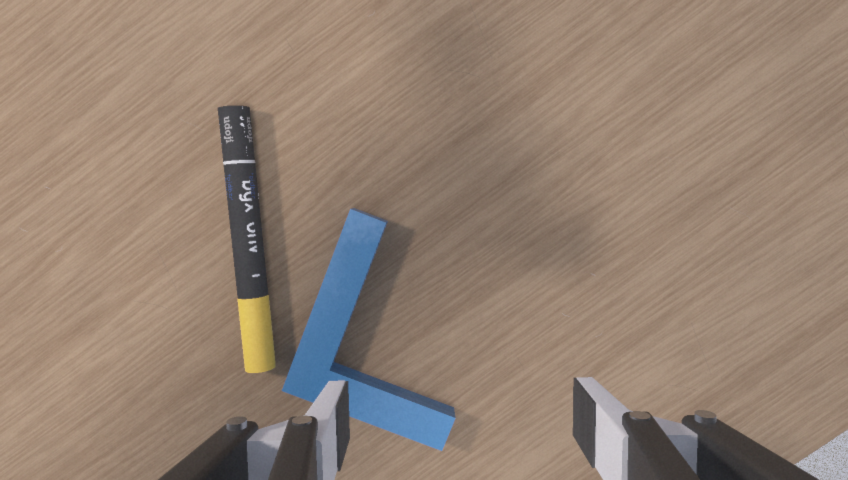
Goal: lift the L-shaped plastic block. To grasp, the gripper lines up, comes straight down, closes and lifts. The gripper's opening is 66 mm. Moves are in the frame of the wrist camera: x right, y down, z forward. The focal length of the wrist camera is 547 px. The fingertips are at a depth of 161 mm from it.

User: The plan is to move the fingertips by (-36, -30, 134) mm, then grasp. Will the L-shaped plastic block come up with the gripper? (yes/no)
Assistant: yes

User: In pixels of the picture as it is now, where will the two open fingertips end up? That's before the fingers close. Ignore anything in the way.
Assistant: (316, 277) and (438, 275)
